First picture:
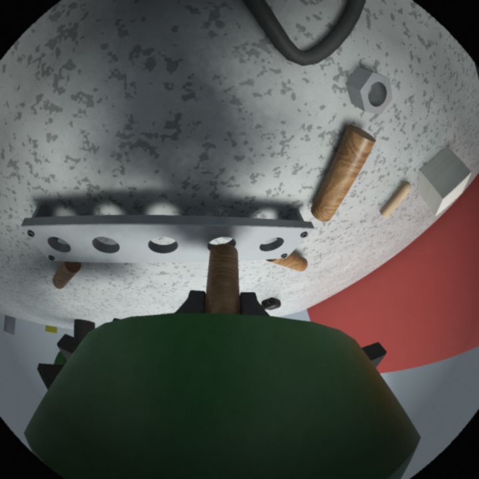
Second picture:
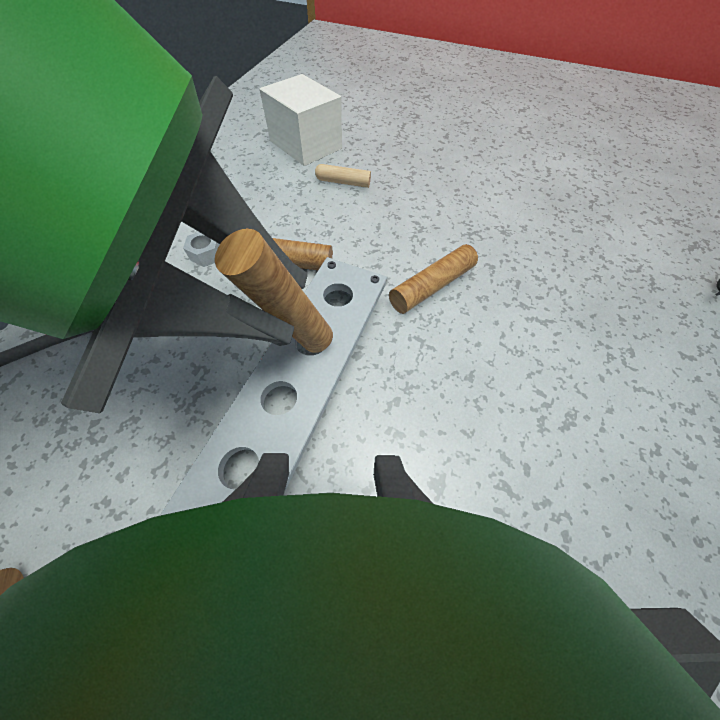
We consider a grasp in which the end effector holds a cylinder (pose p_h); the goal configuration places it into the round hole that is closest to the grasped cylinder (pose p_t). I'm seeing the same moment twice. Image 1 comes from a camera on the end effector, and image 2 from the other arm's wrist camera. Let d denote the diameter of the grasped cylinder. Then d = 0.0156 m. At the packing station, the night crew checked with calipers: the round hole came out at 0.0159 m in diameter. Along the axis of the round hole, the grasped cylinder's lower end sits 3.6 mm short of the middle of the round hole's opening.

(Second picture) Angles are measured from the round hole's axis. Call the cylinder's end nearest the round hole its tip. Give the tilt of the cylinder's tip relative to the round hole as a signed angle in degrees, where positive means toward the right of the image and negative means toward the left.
+17°
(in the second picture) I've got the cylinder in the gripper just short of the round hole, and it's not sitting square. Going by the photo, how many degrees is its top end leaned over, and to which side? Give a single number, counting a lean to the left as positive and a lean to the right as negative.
17°
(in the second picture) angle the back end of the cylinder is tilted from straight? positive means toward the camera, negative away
+5°
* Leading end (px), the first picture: [223, 253]
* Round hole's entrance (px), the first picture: [221, 245]
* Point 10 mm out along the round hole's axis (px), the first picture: [224, 261]
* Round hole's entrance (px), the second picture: [311, 341]
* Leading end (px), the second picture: [317, 337]
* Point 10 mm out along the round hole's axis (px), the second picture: [308, 329]
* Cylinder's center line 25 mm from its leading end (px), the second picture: [293, 311]
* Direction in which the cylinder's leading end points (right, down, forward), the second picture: [0.25, 0.31, 0.92]
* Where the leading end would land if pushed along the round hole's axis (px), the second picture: [318, 341]
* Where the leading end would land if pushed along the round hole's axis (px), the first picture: [222, 248]
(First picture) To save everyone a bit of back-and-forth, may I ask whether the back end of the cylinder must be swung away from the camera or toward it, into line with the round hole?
Away
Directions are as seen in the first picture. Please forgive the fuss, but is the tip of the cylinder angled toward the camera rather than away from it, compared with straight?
No
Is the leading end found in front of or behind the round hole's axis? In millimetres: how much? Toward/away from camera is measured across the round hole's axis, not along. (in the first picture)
Behind, 3.2 mm
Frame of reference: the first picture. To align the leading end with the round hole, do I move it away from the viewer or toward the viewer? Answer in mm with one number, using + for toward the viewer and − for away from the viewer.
3.2
